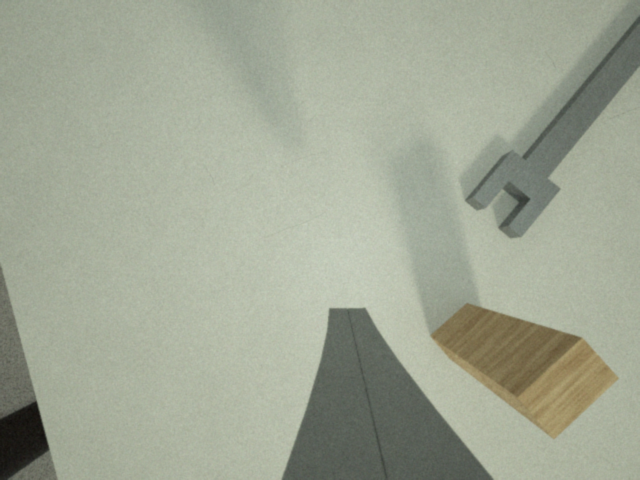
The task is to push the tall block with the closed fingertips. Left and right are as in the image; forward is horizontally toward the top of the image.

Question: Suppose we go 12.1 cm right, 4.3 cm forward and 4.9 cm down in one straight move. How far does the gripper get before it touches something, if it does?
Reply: All the way
